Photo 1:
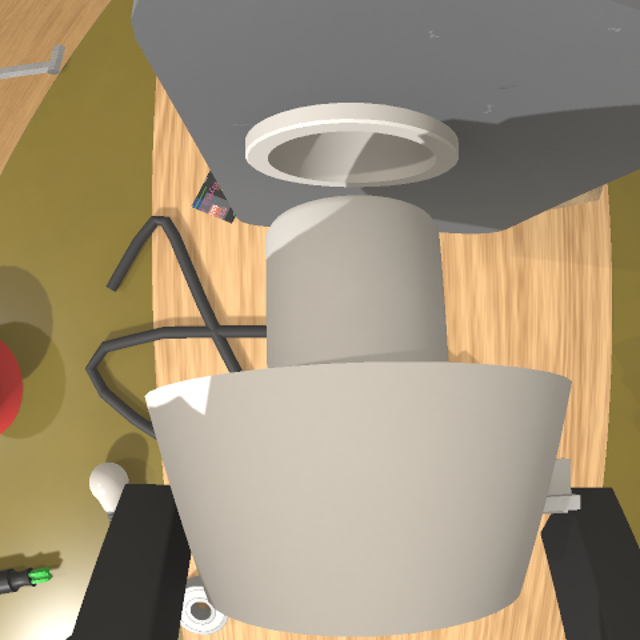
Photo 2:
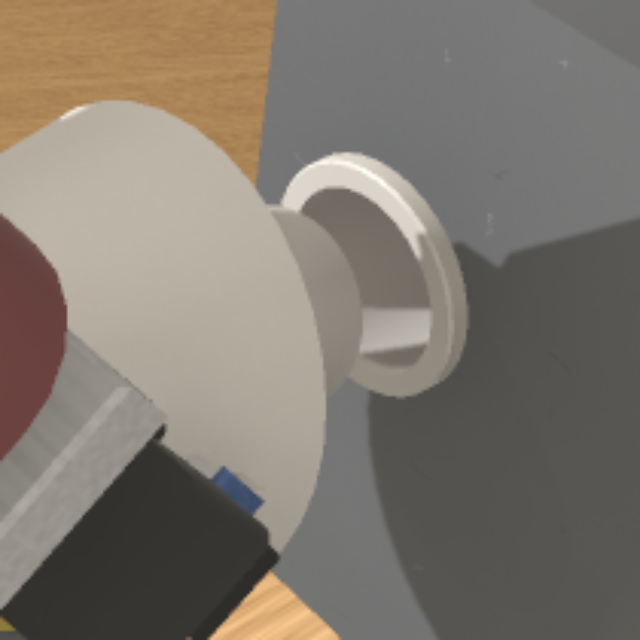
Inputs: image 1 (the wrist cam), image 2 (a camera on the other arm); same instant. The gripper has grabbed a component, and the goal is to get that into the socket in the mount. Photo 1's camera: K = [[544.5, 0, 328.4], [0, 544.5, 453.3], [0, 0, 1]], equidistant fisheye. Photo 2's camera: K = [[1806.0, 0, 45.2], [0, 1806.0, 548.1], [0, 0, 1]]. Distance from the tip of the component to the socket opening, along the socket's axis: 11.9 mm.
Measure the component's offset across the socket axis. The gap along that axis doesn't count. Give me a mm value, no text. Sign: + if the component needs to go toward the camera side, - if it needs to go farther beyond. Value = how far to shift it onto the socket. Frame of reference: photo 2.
-1
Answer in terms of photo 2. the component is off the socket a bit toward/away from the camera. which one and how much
toward, 1 mm
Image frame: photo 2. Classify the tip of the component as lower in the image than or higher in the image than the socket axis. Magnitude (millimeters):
higher, 1 mm
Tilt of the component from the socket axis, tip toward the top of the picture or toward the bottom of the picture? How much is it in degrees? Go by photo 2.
down, 6°
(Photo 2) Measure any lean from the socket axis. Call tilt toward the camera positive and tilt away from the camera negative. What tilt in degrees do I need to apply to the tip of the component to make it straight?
+11°
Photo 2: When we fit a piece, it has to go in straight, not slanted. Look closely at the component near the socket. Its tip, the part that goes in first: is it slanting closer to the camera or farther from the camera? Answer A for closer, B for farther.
B
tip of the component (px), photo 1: (352, 231)
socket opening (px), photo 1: (351, 160)
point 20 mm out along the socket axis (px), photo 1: (351, 286)
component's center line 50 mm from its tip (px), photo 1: (364, 577)
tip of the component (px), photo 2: (290, 305)
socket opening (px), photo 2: (359, 282)
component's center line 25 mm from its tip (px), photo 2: (139, 353)
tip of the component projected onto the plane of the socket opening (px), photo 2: (361, 269)
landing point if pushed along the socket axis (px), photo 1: (352, 156)
